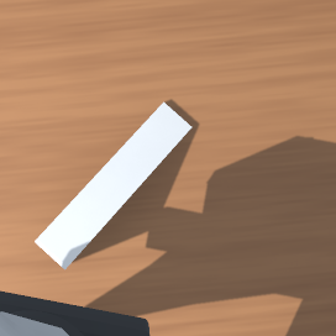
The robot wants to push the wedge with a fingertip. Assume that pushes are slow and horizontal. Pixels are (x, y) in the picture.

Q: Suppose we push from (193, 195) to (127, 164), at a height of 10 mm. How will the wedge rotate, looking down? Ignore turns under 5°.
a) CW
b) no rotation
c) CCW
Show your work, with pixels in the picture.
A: In the picture, it goes mostly left.
The center of mass is at (100, 200).
The push's line passes above the center of mass.
Pushing left, above the center of mass, turns it counterclockwise.
Answer: c
